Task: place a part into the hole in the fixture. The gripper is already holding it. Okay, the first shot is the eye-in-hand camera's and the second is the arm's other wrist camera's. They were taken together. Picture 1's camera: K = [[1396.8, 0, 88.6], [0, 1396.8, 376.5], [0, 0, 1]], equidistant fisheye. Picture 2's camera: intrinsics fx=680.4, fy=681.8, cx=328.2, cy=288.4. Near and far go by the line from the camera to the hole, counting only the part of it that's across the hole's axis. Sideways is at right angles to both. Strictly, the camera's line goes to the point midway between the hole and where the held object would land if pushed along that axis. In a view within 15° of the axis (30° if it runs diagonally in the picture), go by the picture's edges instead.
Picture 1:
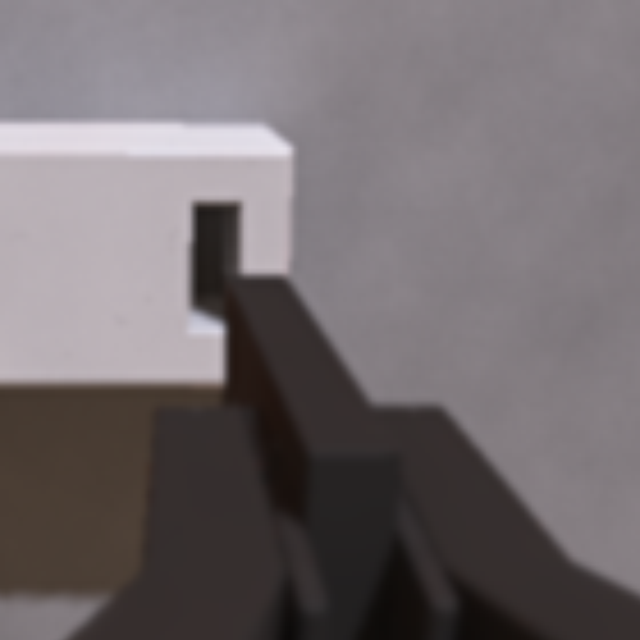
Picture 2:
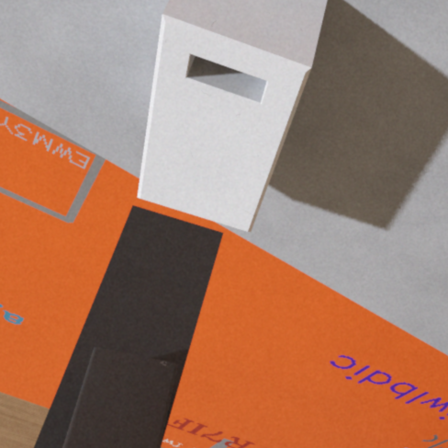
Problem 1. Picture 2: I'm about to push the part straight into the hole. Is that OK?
Yes. It's lined up and straight, so guide it straight in.
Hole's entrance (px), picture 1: (215, 267)
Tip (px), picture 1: (252, 354)
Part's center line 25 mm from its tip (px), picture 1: (285, 429)
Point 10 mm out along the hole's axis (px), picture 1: (222, 283)
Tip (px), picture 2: (176, 228)
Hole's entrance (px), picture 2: (226, 79)
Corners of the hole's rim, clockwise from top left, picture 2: (190, 54), (267, 81), (260, 103), (186, 78)
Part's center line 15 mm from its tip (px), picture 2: (153, 294)
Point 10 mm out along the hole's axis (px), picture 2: (216, 109)
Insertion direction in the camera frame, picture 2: [0.13, -0.80, 0.58]
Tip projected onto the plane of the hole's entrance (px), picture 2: (227, 80)
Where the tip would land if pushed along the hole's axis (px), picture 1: (215, 269)
